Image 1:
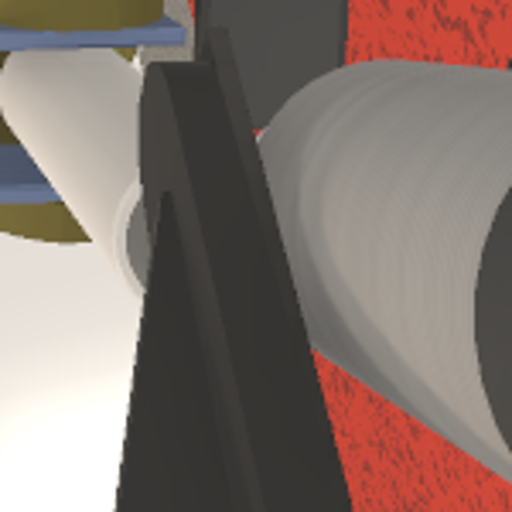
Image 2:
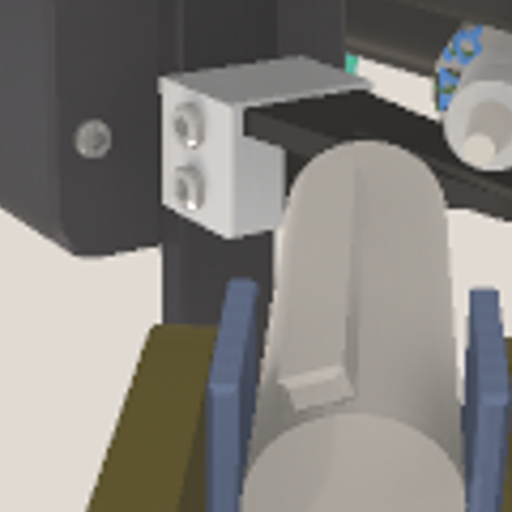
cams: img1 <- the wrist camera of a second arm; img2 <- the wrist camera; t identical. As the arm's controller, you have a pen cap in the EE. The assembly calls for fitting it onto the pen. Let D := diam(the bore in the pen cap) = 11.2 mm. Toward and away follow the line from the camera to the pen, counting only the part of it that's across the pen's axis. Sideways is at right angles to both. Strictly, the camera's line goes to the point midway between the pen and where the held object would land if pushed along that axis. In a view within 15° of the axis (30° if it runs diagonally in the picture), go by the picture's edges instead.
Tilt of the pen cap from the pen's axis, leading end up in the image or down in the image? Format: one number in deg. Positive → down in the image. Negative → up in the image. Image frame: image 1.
8
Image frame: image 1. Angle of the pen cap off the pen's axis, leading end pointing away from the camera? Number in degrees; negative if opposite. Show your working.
Leading end at (198, 238)
30 mm back along its center line: (97, 128)
If it were straight, that would be at (119, 191)
The difference has a component of 46.3 px toward the camera
At about 10.81 px/mm, that's 46.3 / 10.81 = 4.3 mm
Its back end leans asin(4.3 / 30) = 8° that way, so its leading end points away from the camera
Answer: 8
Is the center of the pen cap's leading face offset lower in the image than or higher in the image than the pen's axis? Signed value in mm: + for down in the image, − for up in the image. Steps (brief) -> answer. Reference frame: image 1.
Leading end at (198, 238), pen at (275, 173)
Gap along the axis ≈ 18.5 mm
Pushed straight on, it lands at (271, 281)
Its miss has a component of 99.4 px down in the image
Scale that way ≈ 15.82 px/mm
Offset = 99.4 / 15.82 = 6.3 mm
Answer: 6.3
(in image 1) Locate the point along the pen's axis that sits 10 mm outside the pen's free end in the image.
(233, 158)
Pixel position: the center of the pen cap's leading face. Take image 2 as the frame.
(366, 214)
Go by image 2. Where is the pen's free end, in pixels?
(478, 150)
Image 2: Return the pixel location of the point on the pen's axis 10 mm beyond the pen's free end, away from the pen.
(462, 182)
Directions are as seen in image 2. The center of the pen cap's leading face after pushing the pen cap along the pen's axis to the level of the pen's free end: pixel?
(407, 150)
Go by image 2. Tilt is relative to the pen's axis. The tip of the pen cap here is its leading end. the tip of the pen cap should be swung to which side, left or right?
right
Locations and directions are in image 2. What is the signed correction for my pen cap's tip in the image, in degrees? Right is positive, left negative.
12°
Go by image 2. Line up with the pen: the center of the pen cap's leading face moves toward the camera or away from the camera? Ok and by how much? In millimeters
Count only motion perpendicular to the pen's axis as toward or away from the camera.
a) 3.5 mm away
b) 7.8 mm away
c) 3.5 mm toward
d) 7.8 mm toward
c
